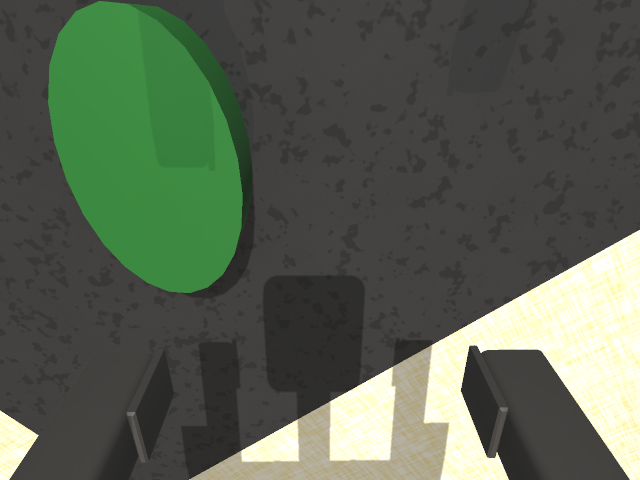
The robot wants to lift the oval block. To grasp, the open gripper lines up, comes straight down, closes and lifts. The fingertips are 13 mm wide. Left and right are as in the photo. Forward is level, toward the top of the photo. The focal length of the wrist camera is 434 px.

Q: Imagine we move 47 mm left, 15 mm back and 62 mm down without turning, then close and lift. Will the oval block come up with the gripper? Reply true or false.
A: false
